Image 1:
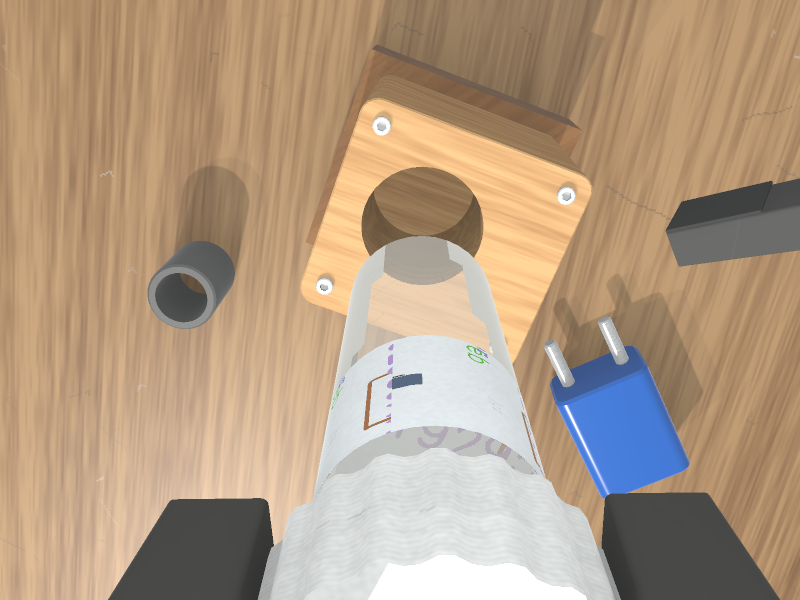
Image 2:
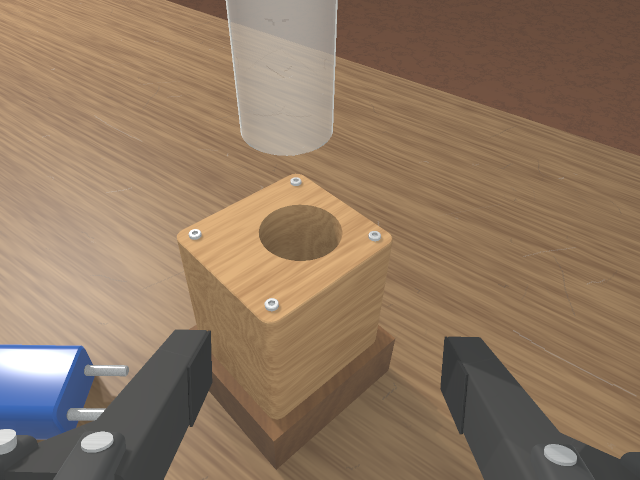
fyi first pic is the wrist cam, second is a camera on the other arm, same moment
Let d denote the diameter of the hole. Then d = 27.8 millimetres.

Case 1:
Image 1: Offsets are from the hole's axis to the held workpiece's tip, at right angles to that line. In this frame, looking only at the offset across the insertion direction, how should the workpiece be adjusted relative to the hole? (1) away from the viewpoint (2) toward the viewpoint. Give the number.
2

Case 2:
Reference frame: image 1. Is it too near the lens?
No

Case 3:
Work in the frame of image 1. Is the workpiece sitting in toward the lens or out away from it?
out

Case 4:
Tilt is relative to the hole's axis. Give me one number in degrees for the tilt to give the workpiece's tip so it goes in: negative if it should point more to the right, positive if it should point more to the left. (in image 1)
-2°

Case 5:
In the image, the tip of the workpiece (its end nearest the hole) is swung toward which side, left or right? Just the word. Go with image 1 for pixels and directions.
left

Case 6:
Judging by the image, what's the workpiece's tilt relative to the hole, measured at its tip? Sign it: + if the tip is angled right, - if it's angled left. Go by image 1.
-2°
